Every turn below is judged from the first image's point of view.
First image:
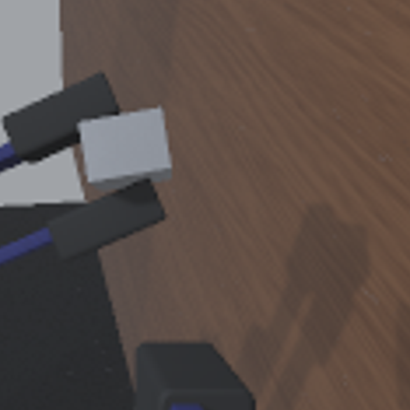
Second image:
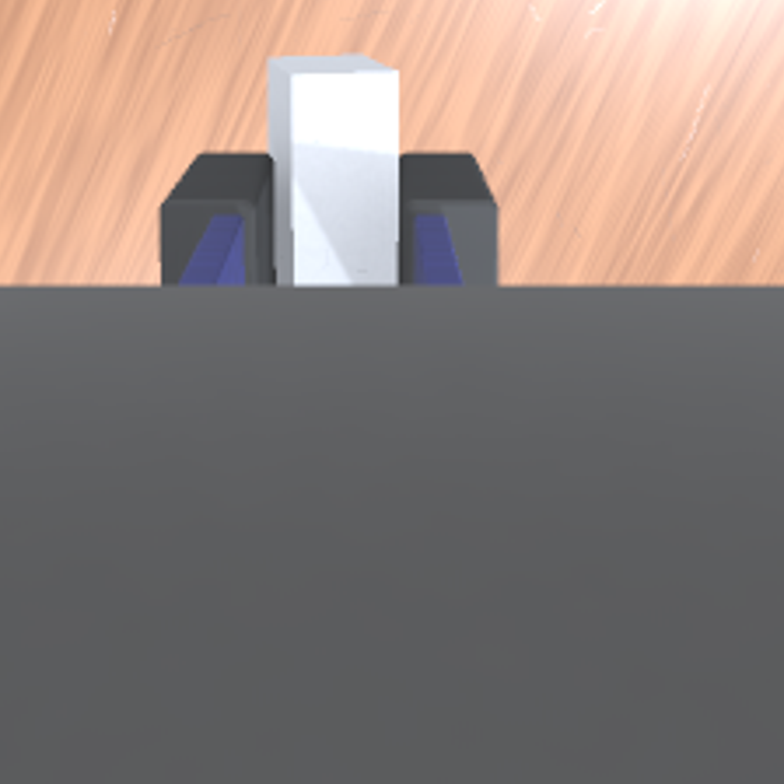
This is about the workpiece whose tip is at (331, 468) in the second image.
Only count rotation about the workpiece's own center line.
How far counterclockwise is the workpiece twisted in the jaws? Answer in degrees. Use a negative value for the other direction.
-14
